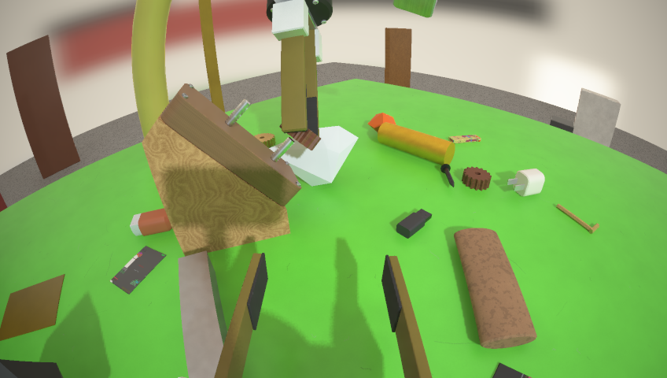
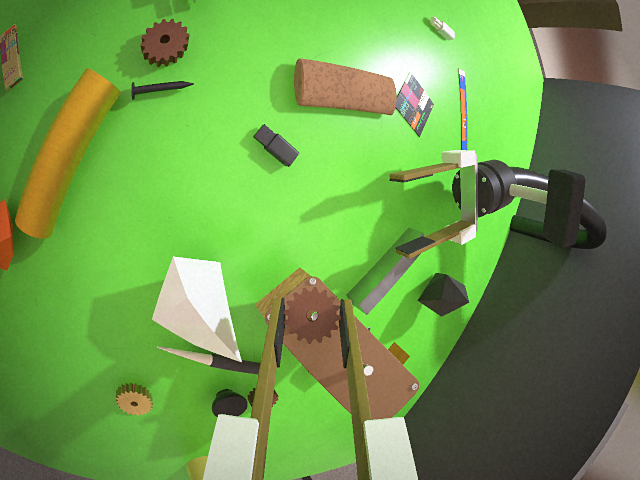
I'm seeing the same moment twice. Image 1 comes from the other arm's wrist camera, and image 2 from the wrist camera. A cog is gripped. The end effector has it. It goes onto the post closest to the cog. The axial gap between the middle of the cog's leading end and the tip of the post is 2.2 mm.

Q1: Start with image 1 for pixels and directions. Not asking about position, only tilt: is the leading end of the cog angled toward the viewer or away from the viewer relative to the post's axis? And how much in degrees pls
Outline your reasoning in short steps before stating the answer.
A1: If it were straight, the cog would be seen about 85° from end-on
It's seen about 87° from end-on
Its rear end leans 87 - 85 = 2° away from the viewer, so its leading end points toward the viewer
Answer: 2° toward
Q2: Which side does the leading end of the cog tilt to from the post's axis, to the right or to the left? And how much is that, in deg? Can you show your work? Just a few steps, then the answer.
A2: Leading end at [295, 138]
10 mm back along its center line: [303, 128]
If it were straight, that would be at [304, 129]
The difference has a component of 1.5 px to the left
At about 1.25 px/mm, that's 1.5 / 1.25 = 1.2 mm
Its rear end leans asin(1.2 / 10) = 7° that way, so its leading end points to the right
Answer: 7° right
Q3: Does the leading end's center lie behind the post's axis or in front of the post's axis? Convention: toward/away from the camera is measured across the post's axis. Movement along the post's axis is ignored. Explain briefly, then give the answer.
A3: Leading end at [295, 138], post at [291, 139]
Gap along the axis ≈ 2.2 mm
Pushed straight on, it lands at [293, 140]
Its miss has a component of 0.3 px away from the viewer
Scale that way ≈ 0.12 px/mm
Offset = 0.3 / 0.12 = 2.5 mm
Answer: Behind
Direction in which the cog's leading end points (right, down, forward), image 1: [-0.61, 0.79, 0.12]
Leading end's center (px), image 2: [312, 315]
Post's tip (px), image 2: [317, 316]
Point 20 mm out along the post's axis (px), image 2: [317, 313]
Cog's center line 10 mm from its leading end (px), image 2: [312, 315]
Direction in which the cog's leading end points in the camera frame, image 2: [-0.03, 0.27, 0.96]
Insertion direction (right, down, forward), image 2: [-0.02, 0.38, 0.92]
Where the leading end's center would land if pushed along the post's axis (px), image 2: [312, 315]
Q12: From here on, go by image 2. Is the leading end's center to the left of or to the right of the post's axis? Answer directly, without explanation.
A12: Left
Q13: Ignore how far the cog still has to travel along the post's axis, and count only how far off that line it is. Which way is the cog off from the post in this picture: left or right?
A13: left
